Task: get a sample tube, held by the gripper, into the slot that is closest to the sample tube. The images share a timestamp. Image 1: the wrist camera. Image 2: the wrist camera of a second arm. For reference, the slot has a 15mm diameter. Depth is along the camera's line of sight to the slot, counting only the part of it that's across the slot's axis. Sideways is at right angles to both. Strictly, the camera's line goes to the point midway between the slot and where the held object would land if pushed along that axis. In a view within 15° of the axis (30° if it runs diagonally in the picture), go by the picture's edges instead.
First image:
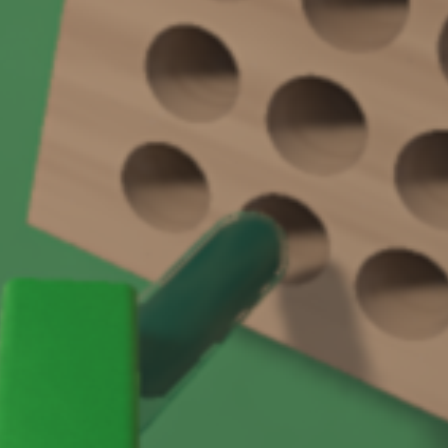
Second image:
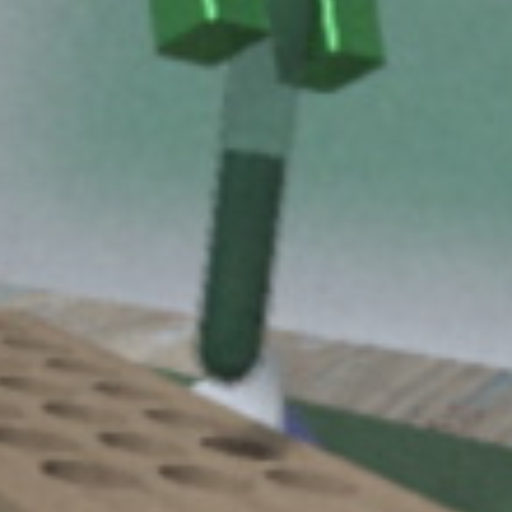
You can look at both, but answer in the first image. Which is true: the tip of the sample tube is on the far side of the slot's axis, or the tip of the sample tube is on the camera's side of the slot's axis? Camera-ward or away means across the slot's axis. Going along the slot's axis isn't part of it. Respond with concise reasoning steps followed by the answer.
The first image: tip at (262, 237), slot at (282, 240)
The second image: tip at (224, 386), slot at (244, 449)
Let g be the gap along the axis, d the offset away from the first image's camera, and s the offset to the right in the first image
s ≈ -2.3 mm
In the first image it looks 1.5 mm out along the axis: 0.59 g + 0.81 d + 0.01 s = 1.5
In the second image it looks 9.3 mm out along the axis: 0.98 g + 0.04 d + 0.19 s = 9.3
Solving: g = 10.2 mm, d = -5.5 mm
Final answer: camera's side

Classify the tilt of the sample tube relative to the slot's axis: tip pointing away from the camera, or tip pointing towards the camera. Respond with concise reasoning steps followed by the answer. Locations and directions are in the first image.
Tip at (262, 237)
30 mm back along its center line: (168, 334)
If it were straight, that would be at (161, 342)
The difference has a component of 10.0 px towards the camera
At about 6.0 px/mm, that's 10.0 / 6.0 = 1.7 mm
Its rear end leans asin(1.7 / 30) = 3° that way, so its tip points away from the camera
Final answer: away
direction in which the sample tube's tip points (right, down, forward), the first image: [0.50, -0.48, 0.72]
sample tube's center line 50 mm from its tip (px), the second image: (264, 74)
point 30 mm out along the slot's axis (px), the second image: (277, 270)
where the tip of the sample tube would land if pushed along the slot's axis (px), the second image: (213, 447)
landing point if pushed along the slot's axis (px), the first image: (292, 206)

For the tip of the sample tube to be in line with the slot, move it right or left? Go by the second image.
right
